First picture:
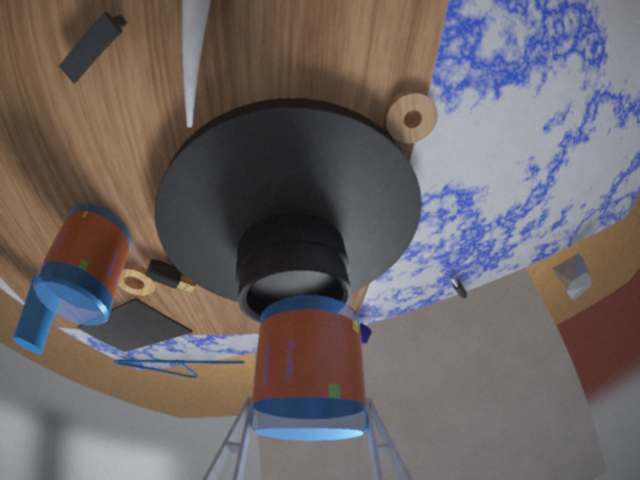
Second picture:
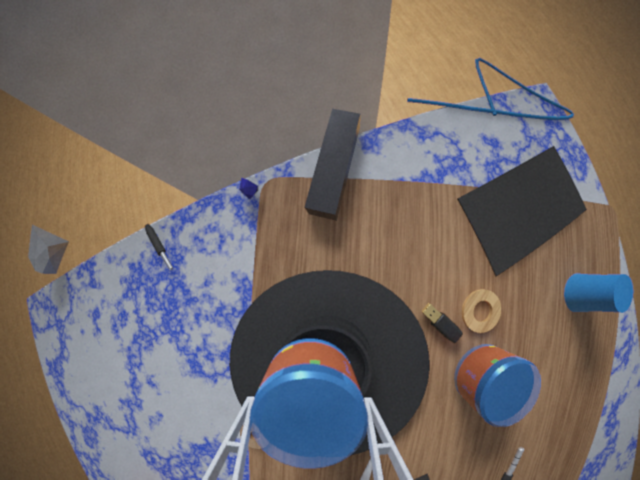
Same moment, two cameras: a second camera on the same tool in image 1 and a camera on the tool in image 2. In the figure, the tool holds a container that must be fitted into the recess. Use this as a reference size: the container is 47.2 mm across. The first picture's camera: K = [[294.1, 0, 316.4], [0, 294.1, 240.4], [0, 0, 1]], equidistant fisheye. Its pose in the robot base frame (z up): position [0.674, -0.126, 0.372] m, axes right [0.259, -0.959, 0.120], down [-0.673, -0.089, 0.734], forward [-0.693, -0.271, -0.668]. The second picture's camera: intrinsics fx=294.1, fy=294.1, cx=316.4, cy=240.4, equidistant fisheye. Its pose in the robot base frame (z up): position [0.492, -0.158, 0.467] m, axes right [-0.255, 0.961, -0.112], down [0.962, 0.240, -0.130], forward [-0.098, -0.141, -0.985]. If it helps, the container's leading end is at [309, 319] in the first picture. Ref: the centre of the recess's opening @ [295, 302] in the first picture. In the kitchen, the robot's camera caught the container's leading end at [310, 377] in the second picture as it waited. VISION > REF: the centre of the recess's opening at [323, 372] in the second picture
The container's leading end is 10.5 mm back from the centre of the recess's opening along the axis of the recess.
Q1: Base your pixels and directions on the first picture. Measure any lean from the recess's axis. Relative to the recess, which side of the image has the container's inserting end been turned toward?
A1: Right

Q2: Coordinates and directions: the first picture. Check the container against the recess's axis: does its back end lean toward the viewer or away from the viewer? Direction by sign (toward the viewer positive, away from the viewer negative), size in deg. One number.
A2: 2

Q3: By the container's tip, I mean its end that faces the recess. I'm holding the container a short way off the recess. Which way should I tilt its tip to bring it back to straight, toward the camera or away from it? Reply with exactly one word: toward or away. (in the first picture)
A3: toward
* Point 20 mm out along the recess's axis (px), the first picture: [299, 339]
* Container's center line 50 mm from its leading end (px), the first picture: [308, 423]
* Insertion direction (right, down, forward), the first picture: [-0.12, -0.73, 0.67]
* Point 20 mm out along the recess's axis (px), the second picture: [319, 383]
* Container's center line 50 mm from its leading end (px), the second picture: [308, 420]
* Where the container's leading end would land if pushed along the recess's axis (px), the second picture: [312, 372]
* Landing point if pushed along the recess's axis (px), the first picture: [307, 301]
